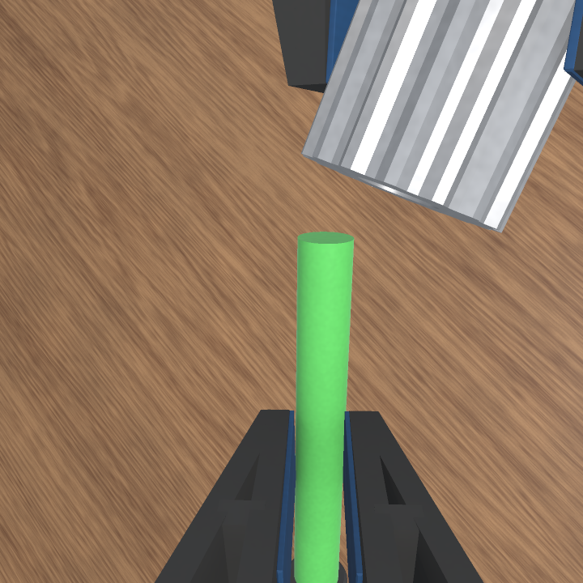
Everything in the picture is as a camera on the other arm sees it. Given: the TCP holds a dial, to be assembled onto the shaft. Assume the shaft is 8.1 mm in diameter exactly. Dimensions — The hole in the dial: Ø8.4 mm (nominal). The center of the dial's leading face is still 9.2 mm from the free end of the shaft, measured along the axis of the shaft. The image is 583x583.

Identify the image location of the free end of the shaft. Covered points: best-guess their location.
[325, 237]
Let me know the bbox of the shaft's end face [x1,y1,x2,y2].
[297, 231, 354, 243]
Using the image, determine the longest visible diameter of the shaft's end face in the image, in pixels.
56 px
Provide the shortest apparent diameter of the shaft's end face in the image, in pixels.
12 px
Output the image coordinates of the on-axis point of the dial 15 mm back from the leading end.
[466, 35]
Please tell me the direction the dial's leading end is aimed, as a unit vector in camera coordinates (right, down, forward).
[-0.36, 0.91, 0.22]
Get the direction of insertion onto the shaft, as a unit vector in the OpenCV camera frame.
[0.00, 0.95, 0.32]
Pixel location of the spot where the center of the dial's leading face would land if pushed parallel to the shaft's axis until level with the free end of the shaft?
[391, 283]
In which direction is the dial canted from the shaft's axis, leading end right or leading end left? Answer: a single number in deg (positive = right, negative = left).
-20
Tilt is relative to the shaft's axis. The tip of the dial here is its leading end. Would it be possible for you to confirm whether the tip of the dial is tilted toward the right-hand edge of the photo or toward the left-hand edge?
It is tilted toward the left-hand edge.
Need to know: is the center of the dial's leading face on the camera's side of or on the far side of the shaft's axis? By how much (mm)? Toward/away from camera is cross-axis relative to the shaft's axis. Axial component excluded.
camera's side, 20.9 mm
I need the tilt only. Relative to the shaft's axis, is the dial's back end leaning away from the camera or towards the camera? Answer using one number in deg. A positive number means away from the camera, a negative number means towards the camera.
8
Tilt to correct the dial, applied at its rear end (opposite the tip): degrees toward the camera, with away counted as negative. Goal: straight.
8°
